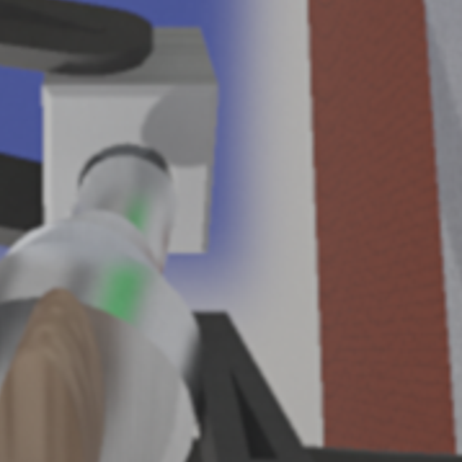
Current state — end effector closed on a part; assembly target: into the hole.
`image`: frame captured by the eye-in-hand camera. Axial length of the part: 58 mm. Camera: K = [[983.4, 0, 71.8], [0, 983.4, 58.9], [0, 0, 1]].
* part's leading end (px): [129, 197]
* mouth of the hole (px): [127, 186]
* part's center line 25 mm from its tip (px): [98, 292]
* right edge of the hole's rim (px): [174, 182]
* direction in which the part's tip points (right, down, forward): [0.21, -0.37, 0.90]
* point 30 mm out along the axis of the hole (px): [138, 299]
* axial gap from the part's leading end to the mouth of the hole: 10.4 mm
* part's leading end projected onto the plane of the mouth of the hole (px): [125, 164]
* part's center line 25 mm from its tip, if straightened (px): [139, 298]
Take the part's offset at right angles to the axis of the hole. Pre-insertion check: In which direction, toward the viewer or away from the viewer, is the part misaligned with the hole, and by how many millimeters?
Toward the viewer, 4.3 mm
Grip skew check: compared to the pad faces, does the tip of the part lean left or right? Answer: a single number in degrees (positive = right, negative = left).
+12
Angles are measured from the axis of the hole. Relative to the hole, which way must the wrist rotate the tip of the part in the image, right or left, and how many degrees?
Left, 12 degrees
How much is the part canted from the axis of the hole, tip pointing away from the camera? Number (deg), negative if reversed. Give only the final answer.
+2
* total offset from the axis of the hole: 4.3 mm
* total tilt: 12°
